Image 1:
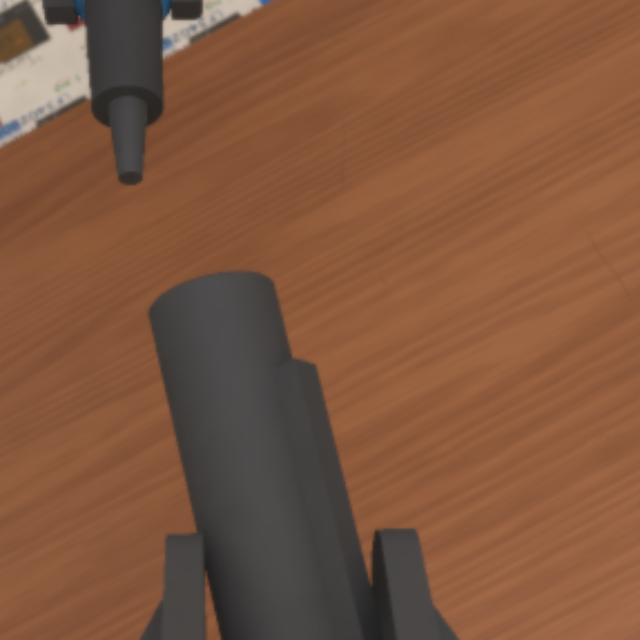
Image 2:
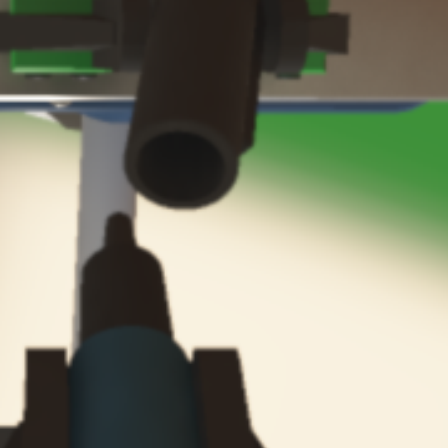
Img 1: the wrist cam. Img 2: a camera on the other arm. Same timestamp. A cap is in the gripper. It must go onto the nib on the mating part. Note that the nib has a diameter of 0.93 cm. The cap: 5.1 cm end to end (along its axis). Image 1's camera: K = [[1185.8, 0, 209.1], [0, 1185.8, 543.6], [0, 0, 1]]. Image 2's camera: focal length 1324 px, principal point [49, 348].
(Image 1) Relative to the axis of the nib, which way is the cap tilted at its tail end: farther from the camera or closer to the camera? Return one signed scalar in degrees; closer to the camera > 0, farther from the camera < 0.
-5
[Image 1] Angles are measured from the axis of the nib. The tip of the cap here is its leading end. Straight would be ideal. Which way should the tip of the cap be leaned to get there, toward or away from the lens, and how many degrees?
Away from the lens, 5°
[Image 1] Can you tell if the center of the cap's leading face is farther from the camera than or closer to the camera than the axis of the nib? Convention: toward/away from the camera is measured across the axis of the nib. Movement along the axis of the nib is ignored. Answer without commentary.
closer
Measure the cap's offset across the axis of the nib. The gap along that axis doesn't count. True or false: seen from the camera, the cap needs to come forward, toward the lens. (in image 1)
False
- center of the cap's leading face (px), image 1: [211, 298]
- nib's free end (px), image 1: [130, 178]
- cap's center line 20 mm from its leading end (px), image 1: [253, 478]
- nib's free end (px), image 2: [118, 222]
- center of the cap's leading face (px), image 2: [180, 167]
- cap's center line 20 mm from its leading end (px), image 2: [195, 69]
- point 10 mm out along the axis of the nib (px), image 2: [115, 169]
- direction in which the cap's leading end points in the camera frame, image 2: [-0.16, 0.72, -0.68]
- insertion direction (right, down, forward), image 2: [0.00, 0.66, -0.75]
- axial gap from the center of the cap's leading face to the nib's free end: 17.9 mm
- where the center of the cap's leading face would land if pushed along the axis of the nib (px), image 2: [192, 260]
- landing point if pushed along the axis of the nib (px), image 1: [202, 149]
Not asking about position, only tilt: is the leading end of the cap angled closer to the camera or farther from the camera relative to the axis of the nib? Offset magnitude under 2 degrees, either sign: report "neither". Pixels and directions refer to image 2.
farther
